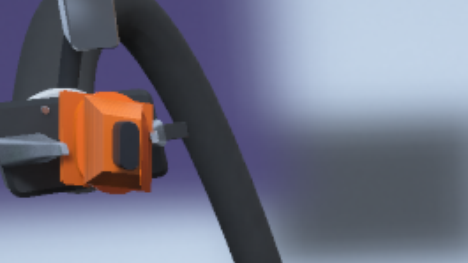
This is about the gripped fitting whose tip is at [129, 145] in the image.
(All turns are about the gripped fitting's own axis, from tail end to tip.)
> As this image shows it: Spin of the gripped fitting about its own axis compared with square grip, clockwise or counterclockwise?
clockwise

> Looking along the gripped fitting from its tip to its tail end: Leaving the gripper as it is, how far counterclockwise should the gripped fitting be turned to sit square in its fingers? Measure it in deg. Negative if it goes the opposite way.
+14.8

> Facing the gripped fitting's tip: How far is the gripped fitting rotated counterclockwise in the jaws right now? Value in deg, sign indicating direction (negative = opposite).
-14.8
